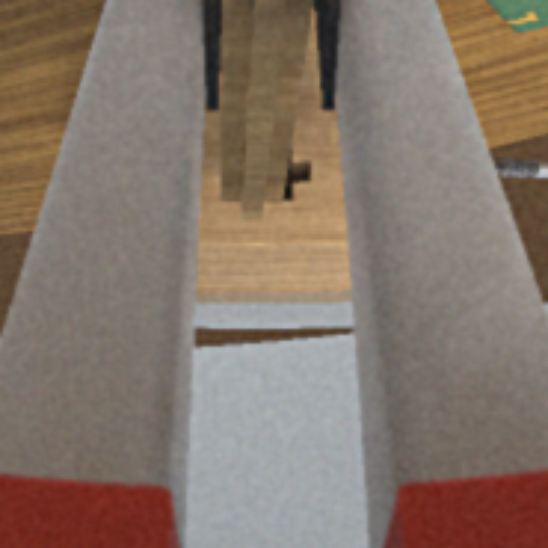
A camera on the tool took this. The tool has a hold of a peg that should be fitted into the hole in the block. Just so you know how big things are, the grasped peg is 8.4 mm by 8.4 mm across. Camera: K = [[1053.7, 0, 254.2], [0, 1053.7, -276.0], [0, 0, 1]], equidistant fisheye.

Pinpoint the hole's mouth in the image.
(281, 171)

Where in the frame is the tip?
(251, 193)

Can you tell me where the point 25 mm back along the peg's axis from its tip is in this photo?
(257, 122)

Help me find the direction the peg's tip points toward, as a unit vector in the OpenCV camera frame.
[-0.03, 0.71, 0.71]

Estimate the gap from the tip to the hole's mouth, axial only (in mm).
12

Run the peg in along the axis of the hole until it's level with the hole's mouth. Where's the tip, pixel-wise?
(251, 213)

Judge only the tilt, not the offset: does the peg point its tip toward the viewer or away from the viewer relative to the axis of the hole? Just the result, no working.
toward

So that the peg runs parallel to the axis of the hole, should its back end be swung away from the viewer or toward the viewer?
toward

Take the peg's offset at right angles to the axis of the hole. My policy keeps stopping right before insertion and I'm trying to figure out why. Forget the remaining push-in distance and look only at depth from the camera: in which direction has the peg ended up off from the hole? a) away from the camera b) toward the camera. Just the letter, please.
b

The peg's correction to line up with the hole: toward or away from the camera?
Away

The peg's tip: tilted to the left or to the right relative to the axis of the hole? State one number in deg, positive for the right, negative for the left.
-1

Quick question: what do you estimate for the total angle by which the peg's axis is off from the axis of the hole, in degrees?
5
